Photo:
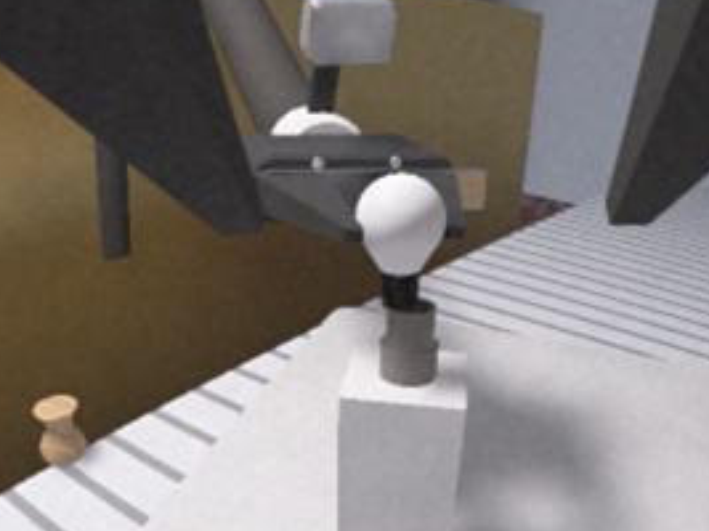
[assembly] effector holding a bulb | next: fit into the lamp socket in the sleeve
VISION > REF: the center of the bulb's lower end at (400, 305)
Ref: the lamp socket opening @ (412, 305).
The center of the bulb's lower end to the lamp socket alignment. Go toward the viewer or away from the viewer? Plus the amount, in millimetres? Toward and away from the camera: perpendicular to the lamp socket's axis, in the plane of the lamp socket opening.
Can't tell exactly from this view: somewhere between 1.0 mm away and 12.0 mm away. I'd look again from closer, or from another side.
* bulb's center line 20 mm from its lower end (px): (400, 252)
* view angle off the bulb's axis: 69 degrees
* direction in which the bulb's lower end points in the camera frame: [-0.03, 0.89, 0.46]
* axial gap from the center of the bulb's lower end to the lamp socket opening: 1.8 mm
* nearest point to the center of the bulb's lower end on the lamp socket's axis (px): (412, 300)
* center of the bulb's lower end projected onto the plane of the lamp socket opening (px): (399, 309)
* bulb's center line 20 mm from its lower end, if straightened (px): (403, 252)
